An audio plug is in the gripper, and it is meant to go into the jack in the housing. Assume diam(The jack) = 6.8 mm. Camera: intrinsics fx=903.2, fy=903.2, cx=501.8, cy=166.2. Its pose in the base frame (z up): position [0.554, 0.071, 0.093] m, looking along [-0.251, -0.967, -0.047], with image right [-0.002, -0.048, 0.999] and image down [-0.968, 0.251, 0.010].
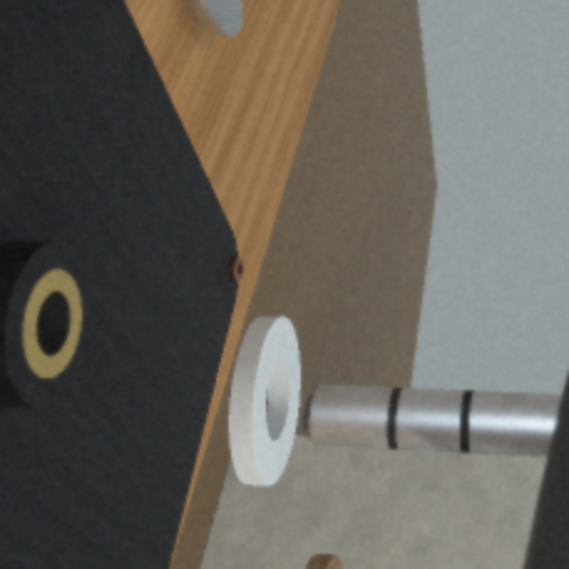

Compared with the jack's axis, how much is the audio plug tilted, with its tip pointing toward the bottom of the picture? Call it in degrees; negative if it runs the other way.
-1.1
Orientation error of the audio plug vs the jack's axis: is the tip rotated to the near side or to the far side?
Far side
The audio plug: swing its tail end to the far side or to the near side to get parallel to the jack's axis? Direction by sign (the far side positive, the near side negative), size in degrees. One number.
2.0
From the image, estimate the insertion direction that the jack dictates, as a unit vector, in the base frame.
[0.00, 0.00, -1.00]
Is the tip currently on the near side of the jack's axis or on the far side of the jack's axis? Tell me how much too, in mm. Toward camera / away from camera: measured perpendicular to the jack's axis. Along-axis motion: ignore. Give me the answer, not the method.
4.1 mm to the far side
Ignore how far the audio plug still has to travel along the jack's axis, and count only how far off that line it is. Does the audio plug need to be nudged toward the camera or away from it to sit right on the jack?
Toward it
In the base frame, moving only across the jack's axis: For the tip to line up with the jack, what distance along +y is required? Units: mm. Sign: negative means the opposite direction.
-0.5
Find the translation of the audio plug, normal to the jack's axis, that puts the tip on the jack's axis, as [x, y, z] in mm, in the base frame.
[9.7, -0.5, 0.0]
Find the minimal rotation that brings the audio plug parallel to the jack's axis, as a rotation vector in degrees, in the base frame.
[2, 0, 0]
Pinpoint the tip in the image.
(309, 414)
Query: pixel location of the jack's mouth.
(53, 323)
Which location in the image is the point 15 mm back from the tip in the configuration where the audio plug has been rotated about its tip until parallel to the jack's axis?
(449, 417)
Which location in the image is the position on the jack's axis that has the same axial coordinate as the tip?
(305, 328)
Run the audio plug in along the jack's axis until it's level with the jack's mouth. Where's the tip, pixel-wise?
(62, 408)
